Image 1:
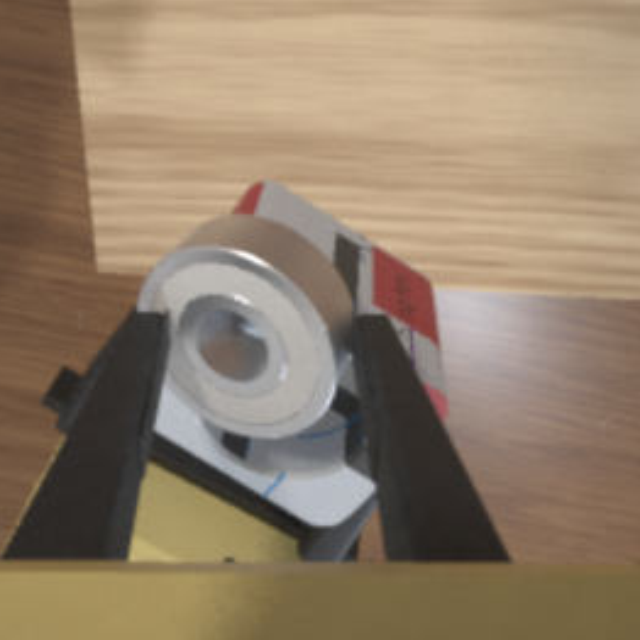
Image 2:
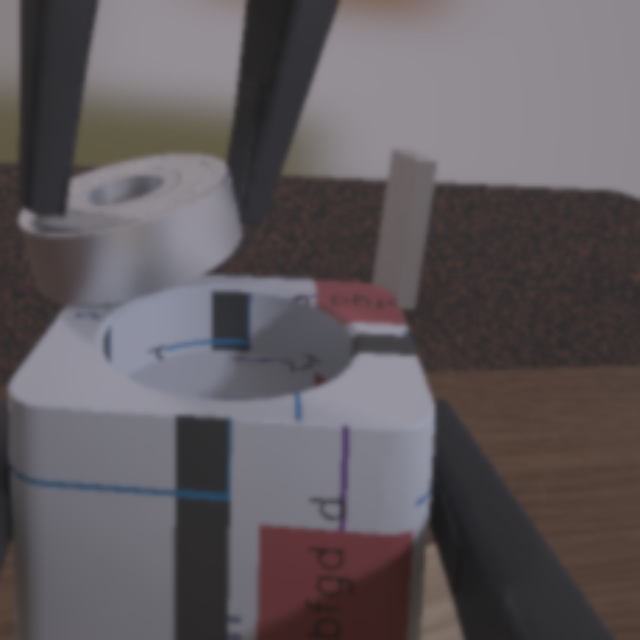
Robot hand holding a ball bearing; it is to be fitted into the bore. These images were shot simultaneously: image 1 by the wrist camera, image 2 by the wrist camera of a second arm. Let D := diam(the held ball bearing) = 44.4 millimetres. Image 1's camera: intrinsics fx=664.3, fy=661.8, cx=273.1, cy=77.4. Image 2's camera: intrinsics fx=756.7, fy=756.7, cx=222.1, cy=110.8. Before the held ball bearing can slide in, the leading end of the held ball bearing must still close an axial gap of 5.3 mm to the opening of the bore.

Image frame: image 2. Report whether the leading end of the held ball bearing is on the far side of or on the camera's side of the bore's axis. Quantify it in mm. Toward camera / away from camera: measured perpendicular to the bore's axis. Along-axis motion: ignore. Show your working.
Image 2: leading end at (139, 251), bore at (228, 332)
Image 1: leading end at (258, 305), bore at (281, 406)
Let g be the gap along the axis, d the offset away from image 2's camera, and s the offset to the right in image 2
s ≈ -17.4 mm
In image 2 it looks 16.1 mm out along the axis: 0.91 g + 0.42 d + 0.03 s = 16.1
In image 1 it looks -18.8 mm out along the axis: 0.71 g - 0.67 d + 0.19 s = -18.8
Solving: g = 5.1 mm, d = 28.5 mm
=> Far side, 28.5 mm
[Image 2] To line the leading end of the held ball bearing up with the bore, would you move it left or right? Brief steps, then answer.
Leading end at (139, 251), bore at (228, 332)
Gap along the axis ≈ 5.3 mm
Pushed straight in, it lands at (139, 275)
Its miss has a component of 88.5 px left
Scale that way ≈ 5.09 px/mm
Offset = 88.5 / 5.09 = 17.4 mm
=> Right
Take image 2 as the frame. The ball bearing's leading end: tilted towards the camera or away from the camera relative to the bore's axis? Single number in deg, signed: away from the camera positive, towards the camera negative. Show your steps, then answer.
If it were straight, the ball bearing would be seen about 71° from end-on
It's seen about 68° from end-on
Its rear end leans 71 - 68 = 3° towards the camera, so its leading end points away from the camera
=> 3
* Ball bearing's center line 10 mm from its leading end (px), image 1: (239, 333)
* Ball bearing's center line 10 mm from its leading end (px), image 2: (129, 208)
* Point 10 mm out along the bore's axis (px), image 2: (229, 278)
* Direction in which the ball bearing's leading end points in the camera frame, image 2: [0.20, 0.95, 0.22]
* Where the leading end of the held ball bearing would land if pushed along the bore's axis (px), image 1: (262, 290)
